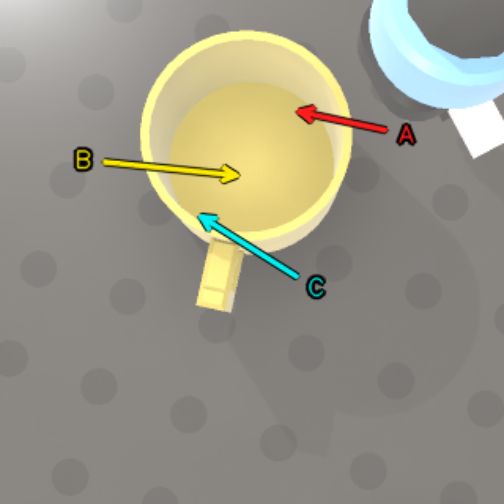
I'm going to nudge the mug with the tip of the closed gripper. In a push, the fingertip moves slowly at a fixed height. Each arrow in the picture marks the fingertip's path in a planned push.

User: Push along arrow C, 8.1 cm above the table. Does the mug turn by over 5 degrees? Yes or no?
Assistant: Yes
